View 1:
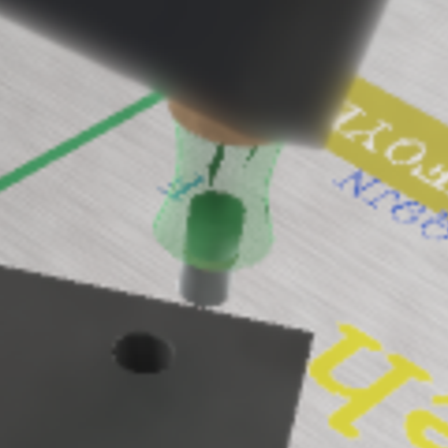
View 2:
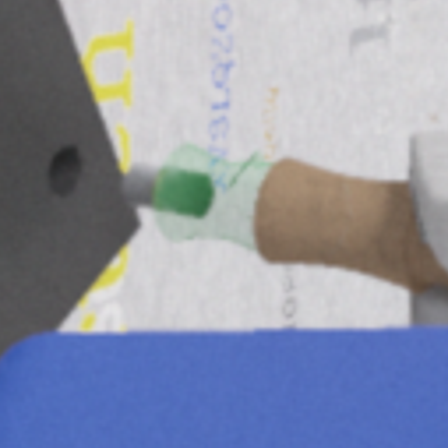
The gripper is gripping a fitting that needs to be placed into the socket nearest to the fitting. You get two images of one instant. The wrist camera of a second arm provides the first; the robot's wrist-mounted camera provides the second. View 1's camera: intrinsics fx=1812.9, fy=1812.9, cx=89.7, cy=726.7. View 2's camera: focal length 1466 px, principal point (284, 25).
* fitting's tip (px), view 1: (204, 290)
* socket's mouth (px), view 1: (143, 352)
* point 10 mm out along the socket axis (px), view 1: (153, 276)
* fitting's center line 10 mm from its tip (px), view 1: (217, 211)
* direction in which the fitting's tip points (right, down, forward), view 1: [-0.08, 0.62, 0.78]
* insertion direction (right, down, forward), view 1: [-0.08, 0.62, 0.78]
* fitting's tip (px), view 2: (134, 183)
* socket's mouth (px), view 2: (66, 171)
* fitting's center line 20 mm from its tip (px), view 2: (267, 207)
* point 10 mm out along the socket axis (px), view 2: (129, 183)
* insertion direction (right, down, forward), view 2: [-0.86, -0.09, 0.51]
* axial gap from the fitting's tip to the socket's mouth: 5.8 mm
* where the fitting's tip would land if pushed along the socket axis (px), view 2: (98, 177)
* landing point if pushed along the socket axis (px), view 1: (196, 333)

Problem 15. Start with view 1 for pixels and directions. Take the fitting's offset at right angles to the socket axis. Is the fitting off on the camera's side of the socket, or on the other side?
the other side

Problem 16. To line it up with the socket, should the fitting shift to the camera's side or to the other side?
the camera's side

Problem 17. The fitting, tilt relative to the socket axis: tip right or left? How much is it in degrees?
0 degrees

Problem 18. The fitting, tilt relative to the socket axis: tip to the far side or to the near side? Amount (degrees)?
0 degrees

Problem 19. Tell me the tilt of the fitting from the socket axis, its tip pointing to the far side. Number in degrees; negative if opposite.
0

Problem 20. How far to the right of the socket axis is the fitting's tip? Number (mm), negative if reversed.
5.4
